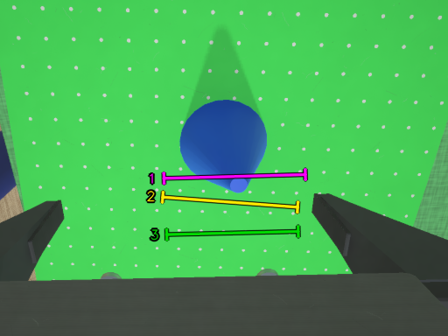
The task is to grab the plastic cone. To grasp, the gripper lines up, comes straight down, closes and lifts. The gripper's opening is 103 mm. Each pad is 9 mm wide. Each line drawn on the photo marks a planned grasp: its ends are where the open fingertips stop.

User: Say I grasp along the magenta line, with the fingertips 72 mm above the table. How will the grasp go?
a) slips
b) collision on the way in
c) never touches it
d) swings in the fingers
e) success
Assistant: e
